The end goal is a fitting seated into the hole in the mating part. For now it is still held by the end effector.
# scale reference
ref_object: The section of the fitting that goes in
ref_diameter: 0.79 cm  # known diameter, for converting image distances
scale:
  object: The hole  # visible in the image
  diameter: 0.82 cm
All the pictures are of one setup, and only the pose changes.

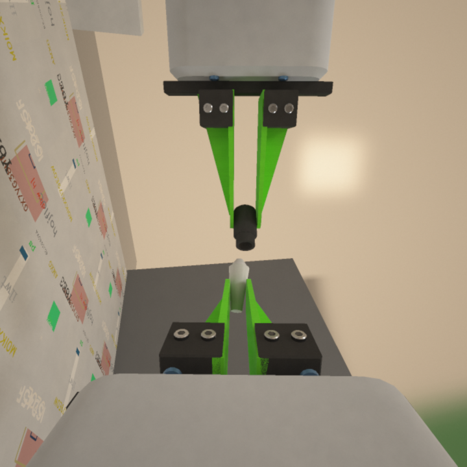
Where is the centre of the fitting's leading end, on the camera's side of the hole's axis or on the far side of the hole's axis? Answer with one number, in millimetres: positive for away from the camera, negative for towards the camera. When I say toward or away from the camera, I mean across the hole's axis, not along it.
2.4
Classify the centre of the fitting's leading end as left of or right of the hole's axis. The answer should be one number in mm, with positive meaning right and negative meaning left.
-3.5
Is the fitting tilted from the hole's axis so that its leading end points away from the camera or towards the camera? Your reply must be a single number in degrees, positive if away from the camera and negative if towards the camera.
-5
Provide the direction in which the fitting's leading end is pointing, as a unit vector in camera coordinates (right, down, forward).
[0.06, -0.86, 0.51]

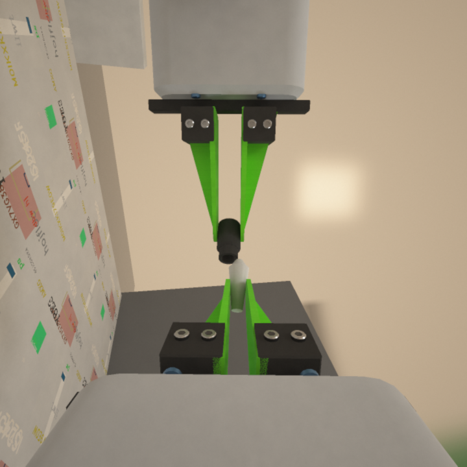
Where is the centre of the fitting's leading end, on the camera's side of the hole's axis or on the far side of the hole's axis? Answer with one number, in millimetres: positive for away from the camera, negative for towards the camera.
-0.1
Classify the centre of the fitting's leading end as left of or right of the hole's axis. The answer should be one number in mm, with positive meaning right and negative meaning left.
6.4
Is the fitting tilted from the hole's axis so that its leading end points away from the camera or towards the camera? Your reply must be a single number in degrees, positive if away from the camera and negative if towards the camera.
-7
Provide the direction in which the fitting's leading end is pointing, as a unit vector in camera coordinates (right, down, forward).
[0.05, -0.83, 0.56]

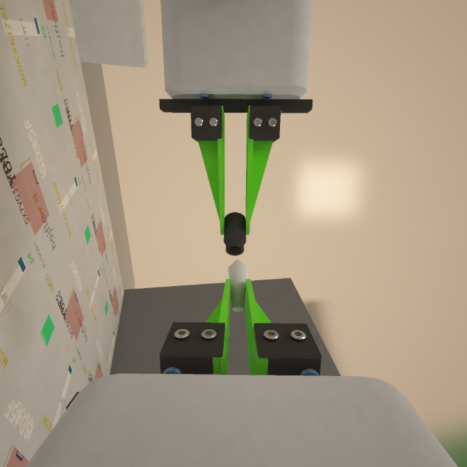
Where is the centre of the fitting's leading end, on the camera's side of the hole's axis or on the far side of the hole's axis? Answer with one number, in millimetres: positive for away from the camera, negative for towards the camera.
-1.7
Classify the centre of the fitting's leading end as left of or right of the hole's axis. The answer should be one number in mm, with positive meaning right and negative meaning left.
1.9
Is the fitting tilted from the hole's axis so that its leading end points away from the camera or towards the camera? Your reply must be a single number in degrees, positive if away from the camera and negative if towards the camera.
0
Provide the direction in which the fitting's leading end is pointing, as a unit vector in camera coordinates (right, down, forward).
[0.01, -0.76, 0.65]
